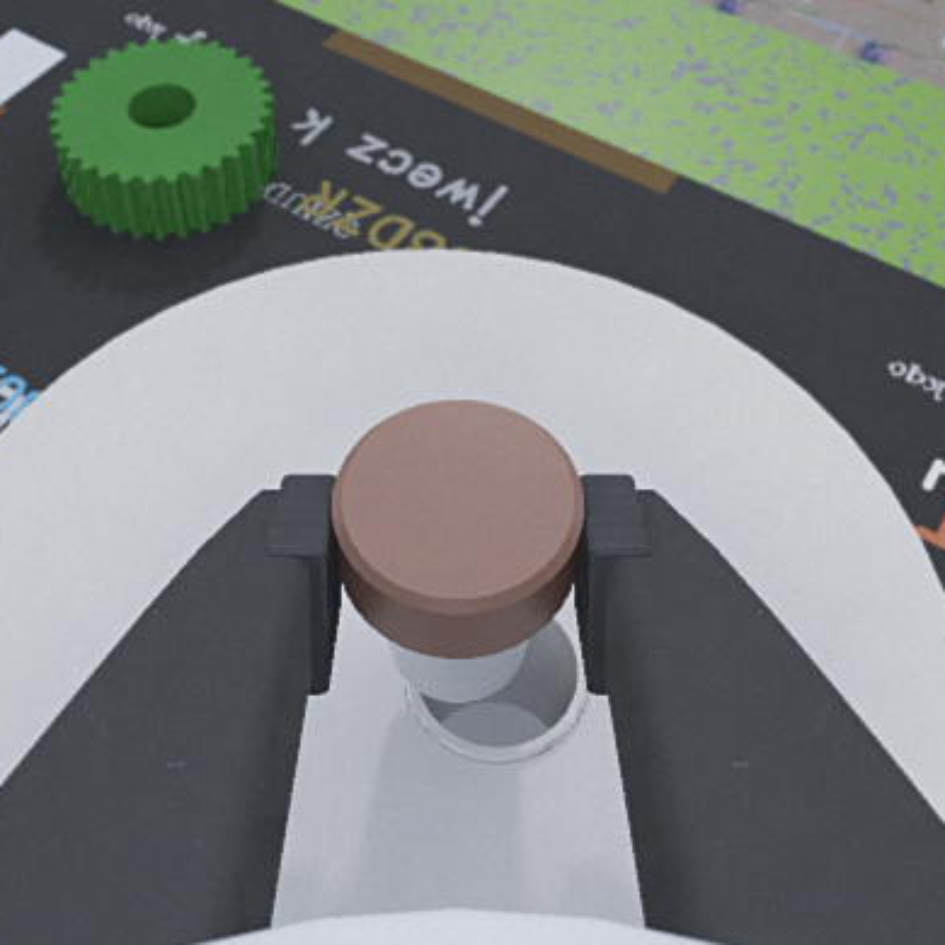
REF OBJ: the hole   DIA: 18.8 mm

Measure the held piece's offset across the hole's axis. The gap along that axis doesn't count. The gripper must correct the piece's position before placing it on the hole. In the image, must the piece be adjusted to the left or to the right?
To the right
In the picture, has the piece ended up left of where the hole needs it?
Yes
